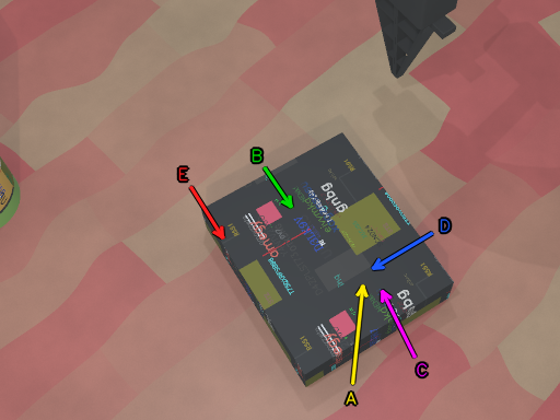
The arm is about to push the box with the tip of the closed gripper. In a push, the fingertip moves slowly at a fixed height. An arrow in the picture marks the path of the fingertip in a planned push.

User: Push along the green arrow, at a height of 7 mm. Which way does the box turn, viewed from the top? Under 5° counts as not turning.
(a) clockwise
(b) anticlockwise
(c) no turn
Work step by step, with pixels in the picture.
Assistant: The push goes from (265, 168) to (291, 206).
In the picture, it goes mostly down.
The center of mass is at (324, 253). Projected to the push's height, it's at (325, 258).
The push's line passes through the center of mass.
Pushing down, through the center of mass, slides it with almost no turn.
Answer: c
